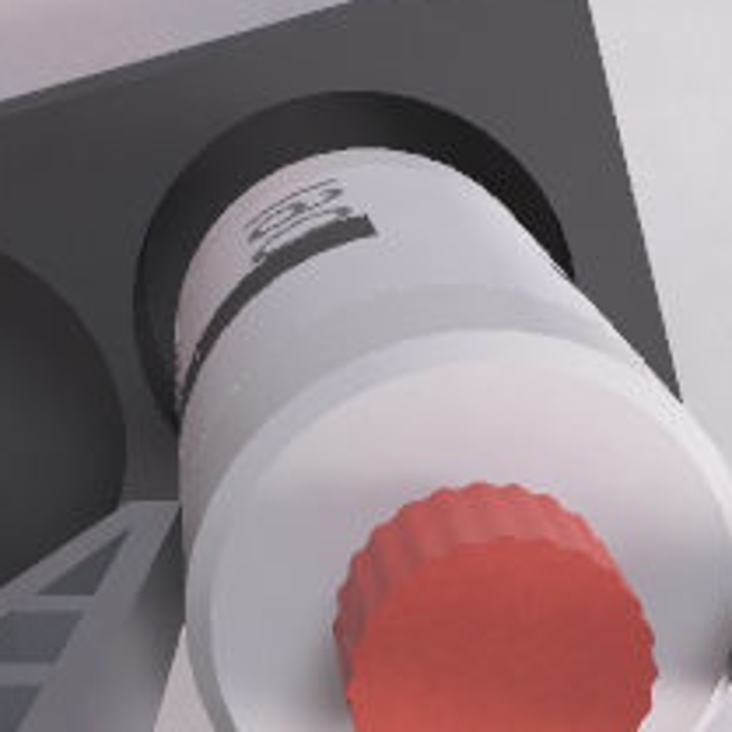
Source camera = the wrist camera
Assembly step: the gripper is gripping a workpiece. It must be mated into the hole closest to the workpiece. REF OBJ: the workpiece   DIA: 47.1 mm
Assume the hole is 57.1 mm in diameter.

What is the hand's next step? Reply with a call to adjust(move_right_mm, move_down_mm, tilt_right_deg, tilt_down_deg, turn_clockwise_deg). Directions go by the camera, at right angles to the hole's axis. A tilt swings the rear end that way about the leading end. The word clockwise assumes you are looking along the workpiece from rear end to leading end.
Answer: adjust(-0.9, -1.0, -5, 0, 0)
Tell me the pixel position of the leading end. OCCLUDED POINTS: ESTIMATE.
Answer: (364, 334)
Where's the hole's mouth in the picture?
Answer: (356, 316)
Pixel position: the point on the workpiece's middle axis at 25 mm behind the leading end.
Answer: (386, 390)
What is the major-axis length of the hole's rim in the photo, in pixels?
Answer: 444
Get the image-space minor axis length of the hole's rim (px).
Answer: 430
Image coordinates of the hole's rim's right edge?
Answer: (577, 313)
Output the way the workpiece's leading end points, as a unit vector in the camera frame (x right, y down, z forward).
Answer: [-0.14, -0.34, 0.93]
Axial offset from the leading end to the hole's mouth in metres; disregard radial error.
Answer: Hard to tell from nearly end-on: probably 0.0010 to 0.0260 m. A side view would help.
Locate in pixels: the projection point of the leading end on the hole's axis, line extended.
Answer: (356, 327)
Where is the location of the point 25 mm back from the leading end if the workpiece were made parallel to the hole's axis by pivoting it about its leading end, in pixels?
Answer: (366, 391)
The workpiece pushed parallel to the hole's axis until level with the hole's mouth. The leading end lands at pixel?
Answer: (363, 323)
